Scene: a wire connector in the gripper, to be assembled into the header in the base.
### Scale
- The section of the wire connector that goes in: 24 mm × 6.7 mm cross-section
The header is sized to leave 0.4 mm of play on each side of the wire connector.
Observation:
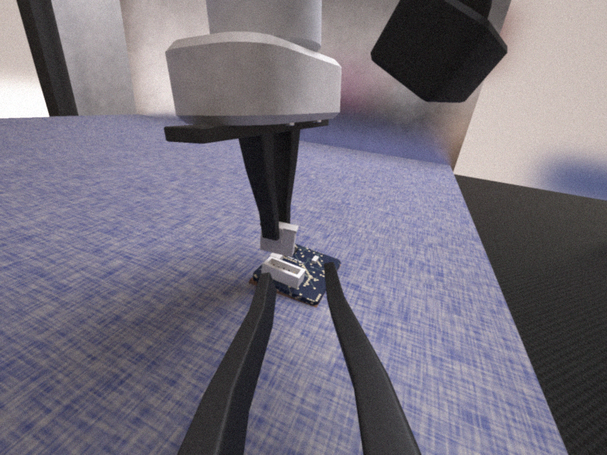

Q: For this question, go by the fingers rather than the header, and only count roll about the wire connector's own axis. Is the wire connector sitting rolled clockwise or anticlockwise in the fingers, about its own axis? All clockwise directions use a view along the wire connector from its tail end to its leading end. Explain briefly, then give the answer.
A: Across its leading end, its midline runs from [261, 247] to [292, 254]
Square in the fingers, that would run from [263, 245] to [291, 257]
So it's rolled about 15° anticlockwise
Answer: Anticlockwise
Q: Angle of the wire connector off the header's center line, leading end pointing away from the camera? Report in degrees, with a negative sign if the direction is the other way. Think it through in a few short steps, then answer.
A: If it were straight, the wire connector would be seen about 57° from end-on
It's seen about 53° from end-on
Its tail end leans 57 - 53 = 4° nearer to the camera, so its leading end points further from the camera
Answer: 4
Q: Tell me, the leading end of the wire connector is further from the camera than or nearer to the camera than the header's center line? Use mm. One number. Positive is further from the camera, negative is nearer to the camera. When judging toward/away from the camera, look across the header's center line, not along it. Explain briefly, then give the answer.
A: Leading end at [276, 251], header at [284, 266]
Gap along the axis ≈ 10.5 mm
Pushed straight in, it lands at [275, 262]
Its miss has a component of 2.0 px further from the camera
Scale that way ≈ 0.79 px/mm
Offset = 2.0 / 0.79 = 2.5 mm
Answer: 2.5
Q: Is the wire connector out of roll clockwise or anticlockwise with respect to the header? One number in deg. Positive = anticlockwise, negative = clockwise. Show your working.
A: Across its leading end, its midline runs from [261, 247] to [292, 254]
Matched to the header, that would run from [262, 245] to [291, 256]
So it's rolled about 11° anticlockwise
Answer: 11
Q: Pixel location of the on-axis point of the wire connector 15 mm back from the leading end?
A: [278, 233]
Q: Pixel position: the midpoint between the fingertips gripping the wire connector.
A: [276, 233]
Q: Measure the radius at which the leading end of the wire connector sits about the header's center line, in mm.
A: 7.3
